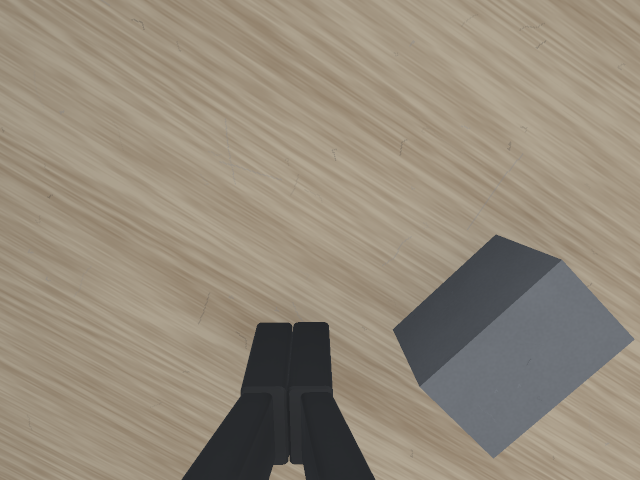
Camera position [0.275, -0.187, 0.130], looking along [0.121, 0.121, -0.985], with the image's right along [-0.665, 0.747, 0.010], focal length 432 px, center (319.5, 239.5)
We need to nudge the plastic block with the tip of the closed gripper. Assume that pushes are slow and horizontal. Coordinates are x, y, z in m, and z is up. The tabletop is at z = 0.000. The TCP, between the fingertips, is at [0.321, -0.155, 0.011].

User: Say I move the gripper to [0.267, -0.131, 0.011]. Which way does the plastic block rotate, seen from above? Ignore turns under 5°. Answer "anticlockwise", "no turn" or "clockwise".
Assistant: clockwise

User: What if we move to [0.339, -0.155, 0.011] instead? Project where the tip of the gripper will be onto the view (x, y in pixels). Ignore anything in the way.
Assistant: [252, 399]

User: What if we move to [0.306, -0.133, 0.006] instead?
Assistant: [380, 361]

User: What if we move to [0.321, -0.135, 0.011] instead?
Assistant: [345, 397]
